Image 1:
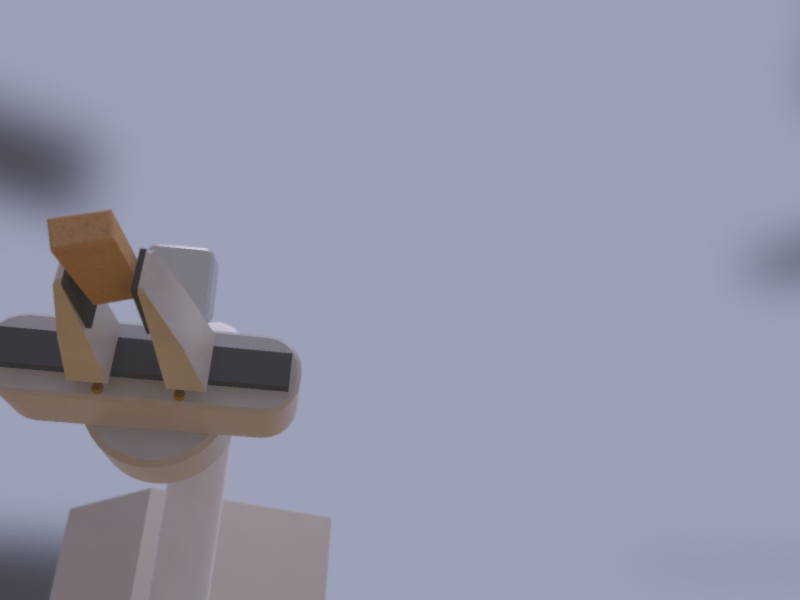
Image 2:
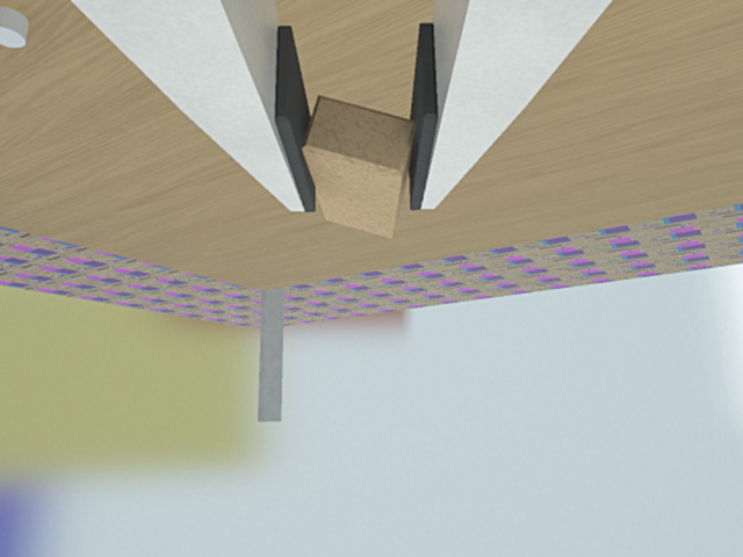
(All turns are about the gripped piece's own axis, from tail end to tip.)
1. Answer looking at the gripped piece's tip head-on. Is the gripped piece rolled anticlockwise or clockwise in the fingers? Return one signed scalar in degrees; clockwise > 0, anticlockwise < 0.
-17

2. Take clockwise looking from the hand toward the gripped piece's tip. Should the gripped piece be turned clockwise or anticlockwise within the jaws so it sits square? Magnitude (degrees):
anticlockwise, 17 degrees

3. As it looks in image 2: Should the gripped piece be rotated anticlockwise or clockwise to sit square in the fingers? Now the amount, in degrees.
anticlockwise, 17 degrees

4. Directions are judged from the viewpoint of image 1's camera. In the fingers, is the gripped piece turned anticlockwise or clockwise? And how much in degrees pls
anticlockwise, 17 degrees
